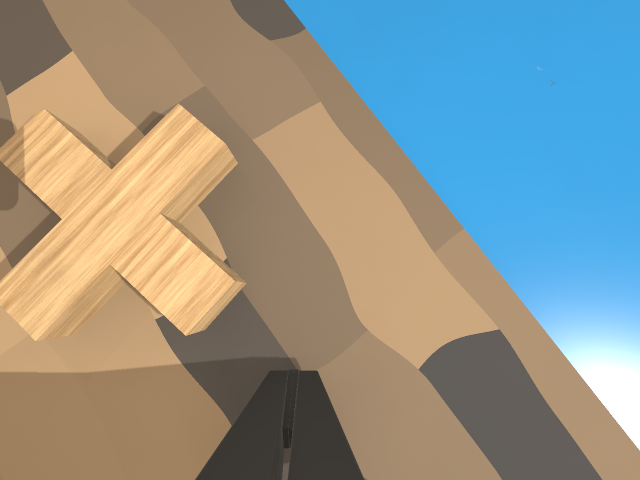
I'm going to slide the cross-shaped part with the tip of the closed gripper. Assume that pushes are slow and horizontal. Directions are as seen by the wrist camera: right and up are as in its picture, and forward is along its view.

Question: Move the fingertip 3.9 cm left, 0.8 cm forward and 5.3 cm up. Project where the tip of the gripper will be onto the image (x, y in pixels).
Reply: [200, 239]

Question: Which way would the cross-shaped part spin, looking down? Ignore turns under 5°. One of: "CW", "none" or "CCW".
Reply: CCW

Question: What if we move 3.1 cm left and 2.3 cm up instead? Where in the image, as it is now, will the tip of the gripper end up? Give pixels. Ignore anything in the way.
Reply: [214, 318]

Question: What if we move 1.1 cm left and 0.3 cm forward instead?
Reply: [266, 375]
